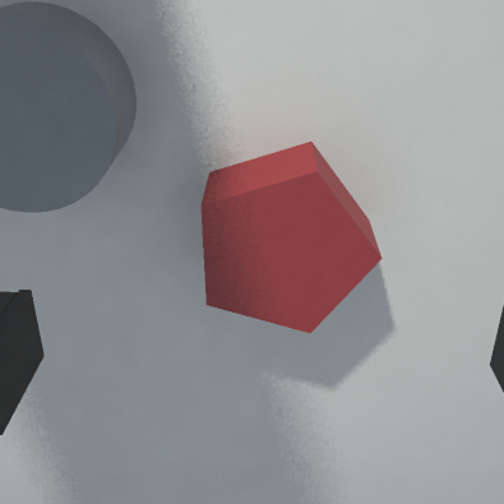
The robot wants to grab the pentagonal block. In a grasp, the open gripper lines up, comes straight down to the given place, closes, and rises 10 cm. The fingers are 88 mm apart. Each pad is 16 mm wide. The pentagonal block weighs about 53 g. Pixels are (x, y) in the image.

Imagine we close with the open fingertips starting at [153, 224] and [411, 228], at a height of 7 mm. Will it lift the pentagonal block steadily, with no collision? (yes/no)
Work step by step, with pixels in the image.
Way in: clear.
The fingers overlap it by 19 mm from their tips.
Width at the pads: 55 mm
Once gripped, the pads press on it head-on.
Weight: about 53 g
Center of mass: [282, 237], 3 mm horizontally from the middle of where it's gripped
The pads can hold that.
Answer: yes
